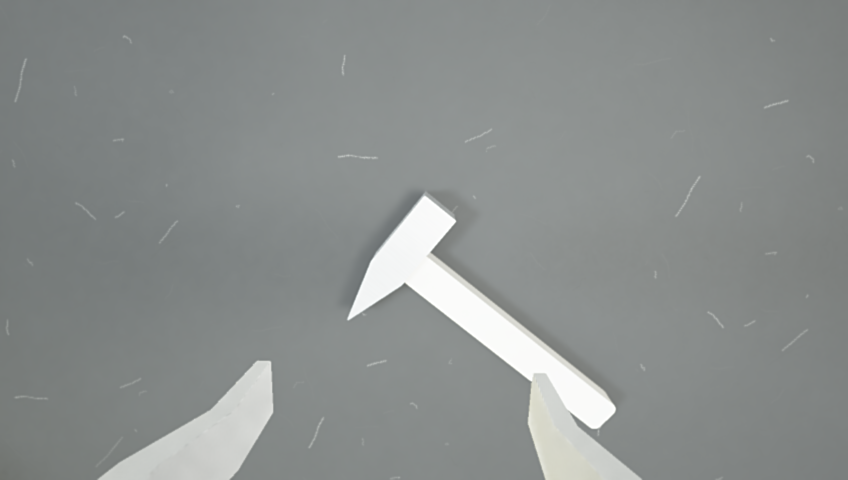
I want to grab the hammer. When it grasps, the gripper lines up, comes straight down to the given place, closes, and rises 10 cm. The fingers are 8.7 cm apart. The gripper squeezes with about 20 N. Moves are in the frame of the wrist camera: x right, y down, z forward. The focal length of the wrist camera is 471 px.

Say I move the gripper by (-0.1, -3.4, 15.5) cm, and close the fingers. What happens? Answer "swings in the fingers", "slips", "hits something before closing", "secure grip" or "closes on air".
secure grip

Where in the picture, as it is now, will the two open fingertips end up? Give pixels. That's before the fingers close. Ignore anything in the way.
(345, 263) and (476, 268)

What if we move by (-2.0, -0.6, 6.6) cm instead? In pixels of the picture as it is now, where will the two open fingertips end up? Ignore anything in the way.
(274, 330) and (456, 338)

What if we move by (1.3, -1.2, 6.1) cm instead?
(341, 321) and (528, 329)

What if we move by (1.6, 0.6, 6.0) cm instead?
(346, 360) and (534, 368)
